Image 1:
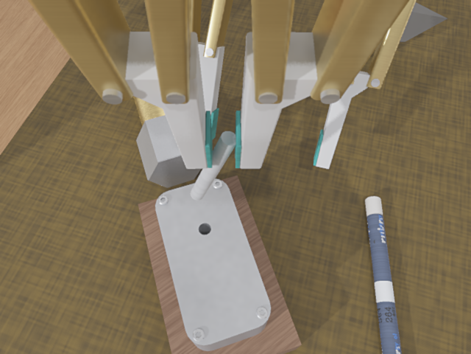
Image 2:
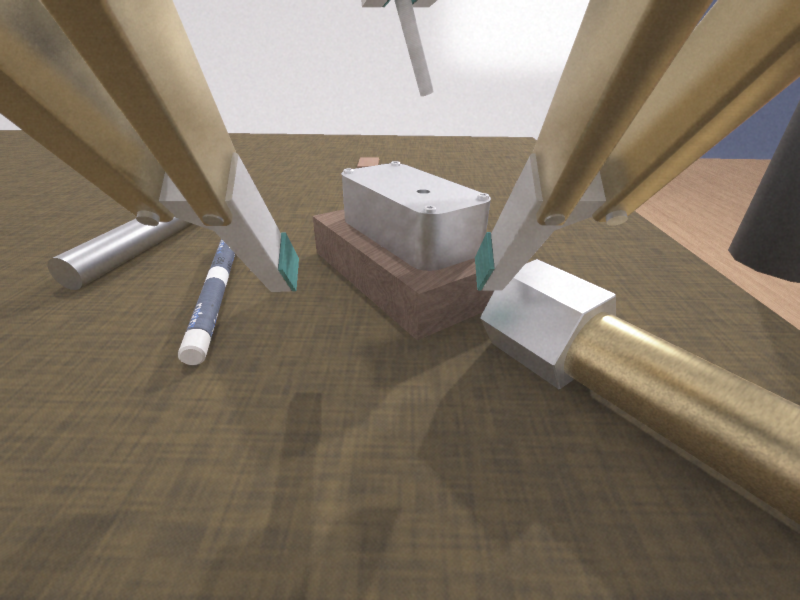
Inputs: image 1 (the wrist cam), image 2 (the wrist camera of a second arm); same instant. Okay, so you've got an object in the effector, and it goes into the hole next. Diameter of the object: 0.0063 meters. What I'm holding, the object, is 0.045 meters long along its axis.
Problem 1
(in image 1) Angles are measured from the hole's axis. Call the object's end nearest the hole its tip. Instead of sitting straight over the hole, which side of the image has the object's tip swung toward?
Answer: Left
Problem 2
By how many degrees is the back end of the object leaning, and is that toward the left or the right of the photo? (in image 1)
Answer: 20°, toward the right.
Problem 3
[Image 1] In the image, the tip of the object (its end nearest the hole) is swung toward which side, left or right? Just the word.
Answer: left
